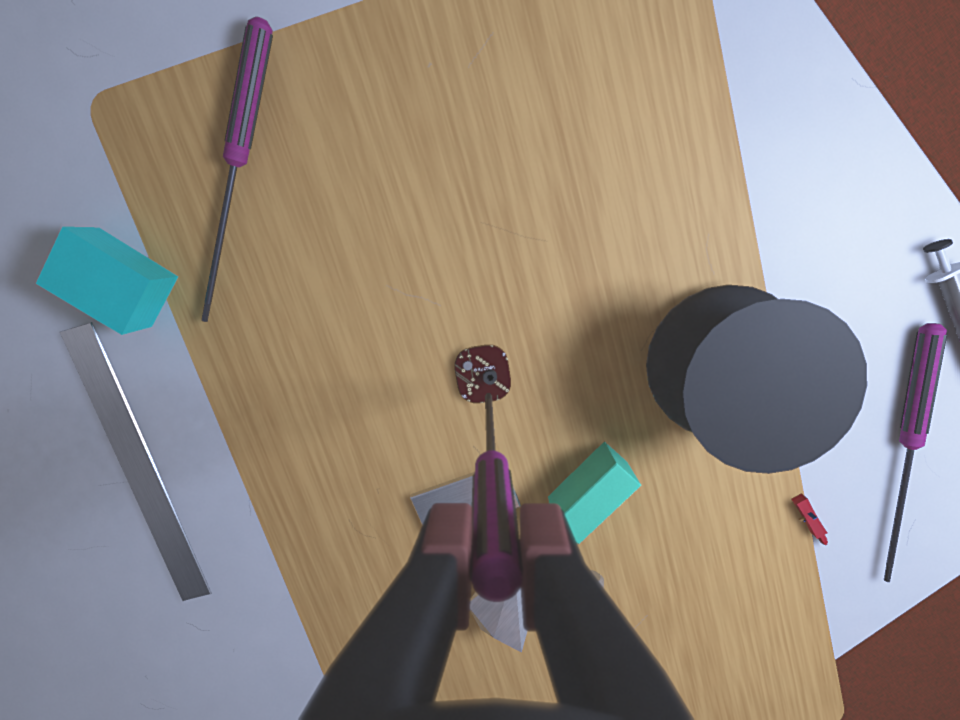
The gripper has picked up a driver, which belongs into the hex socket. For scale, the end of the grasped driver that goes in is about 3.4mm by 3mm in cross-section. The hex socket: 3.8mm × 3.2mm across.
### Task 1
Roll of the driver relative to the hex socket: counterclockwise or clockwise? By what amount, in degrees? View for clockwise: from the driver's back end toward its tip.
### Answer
Unclear from this view: probably between 14° clockwise and 23° counterclockwise. I'd look again from closer, or from another side.
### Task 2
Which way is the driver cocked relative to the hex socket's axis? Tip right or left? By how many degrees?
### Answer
left, 1°
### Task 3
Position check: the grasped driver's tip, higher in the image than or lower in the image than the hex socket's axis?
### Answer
lower
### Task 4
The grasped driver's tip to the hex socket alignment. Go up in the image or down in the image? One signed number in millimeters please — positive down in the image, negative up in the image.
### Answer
-2
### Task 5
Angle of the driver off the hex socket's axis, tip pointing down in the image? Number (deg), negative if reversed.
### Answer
0
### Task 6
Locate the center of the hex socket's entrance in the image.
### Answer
x=490, y=377
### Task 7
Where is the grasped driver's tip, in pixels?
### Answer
x=488, y=396
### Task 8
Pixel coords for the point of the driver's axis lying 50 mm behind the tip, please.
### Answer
x=490, y=431
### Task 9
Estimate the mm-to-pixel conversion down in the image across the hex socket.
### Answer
1.8
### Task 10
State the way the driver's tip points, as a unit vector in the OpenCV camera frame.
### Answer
[0.00, -0.21, 0.98]
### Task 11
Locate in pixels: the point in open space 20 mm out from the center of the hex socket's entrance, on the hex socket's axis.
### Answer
x=490, y=388
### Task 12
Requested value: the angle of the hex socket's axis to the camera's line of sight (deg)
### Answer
14°
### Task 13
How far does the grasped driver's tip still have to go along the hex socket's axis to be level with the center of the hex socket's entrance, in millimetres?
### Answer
Unclear when looking along the axis: roughly 10 to 40 mm. A look from the side would settle it.
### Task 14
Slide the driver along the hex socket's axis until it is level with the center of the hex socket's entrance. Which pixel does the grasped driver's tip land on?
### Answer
x=488, y=381
